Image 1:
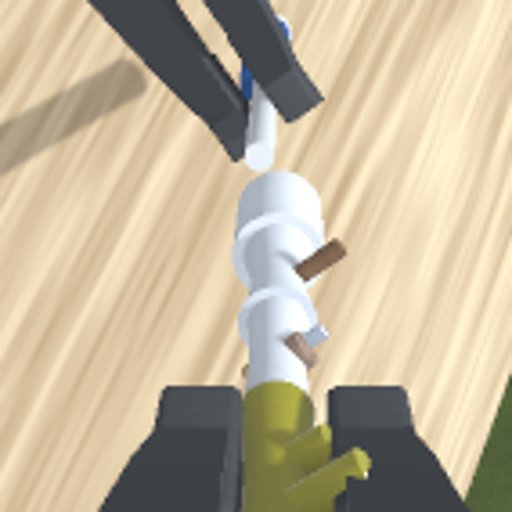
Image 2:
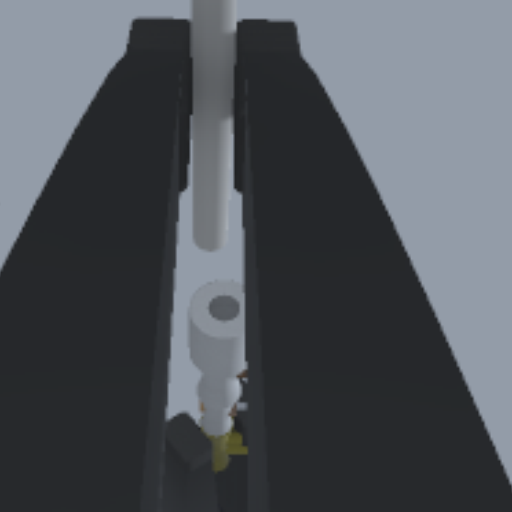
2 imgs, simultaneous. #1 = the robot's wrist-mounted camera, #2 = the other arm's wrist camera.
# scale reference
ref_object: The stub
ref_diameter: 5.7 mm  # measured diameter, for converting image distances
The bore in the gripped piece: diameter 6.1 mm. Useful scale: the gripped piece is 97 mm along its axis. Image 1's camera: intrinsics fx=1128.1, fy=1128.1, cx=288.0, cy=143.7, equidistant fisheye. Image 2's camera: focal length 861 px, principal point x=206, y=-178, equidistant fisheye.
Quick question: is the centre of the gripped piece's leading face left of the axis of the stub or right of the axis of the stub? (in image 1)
Right
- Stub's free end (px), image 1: x=259, y=156
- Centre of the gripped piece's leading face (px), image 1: x=279, y=209
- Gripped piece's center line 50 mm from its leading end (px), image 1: x=277, y=349
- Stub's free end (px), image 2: x=210, y=237
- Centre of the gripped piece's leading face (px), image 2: x=224, y=308
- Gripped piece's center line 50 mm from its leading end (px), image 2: x=218, y=401
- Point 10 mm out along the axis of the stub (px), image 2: x=209, y=268
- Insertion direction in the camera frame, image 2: [0.01, -0.88, -0.48]
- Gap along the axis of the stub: 0.029 m
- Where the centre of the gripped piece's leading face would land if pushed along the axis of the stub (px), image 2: x=228, y=225
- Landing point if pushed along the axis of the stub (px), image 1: x=280, y=158
